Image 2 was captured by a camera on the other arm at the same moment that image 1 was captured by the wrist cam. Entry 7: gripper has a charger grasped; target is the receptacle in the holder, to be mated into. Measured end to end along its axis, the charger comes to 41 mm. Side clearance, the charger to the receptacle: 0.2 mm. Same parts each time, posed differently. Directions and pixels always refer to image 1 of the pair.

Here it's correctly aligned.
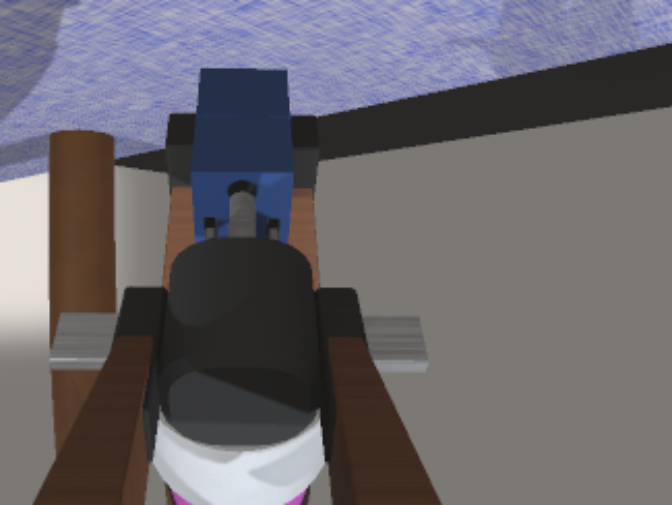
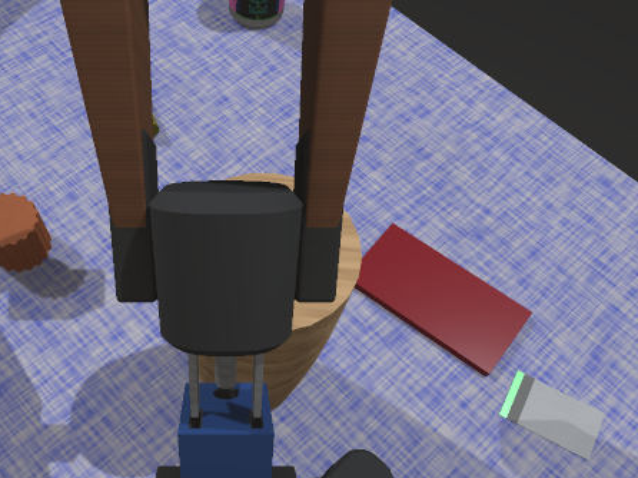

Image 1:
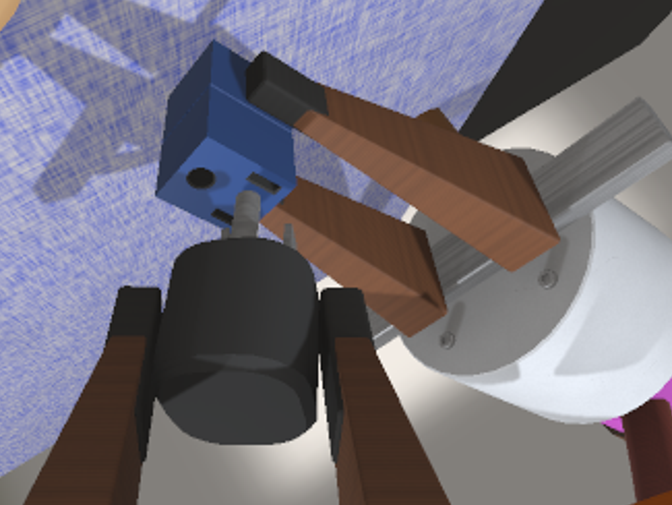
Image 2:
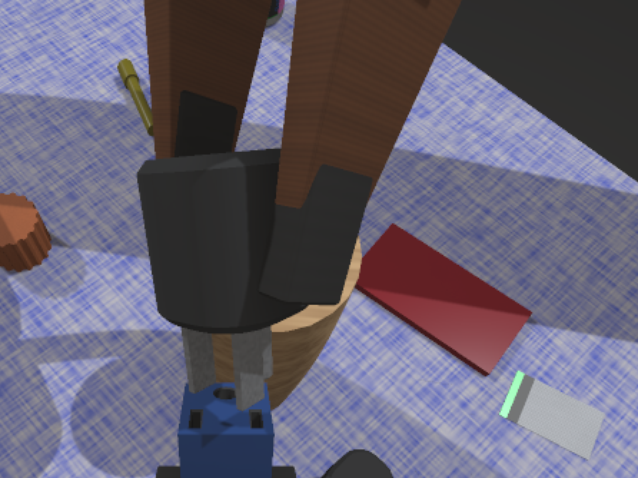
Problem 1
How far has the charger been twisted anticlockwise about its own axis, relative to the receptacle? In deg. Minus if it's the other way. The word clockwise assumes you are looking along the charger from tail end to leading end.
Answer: -42
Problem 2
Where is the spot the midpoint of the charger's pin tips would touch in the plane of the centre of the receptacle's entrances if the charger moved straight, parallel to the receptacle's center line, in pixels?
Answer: (254, 191)
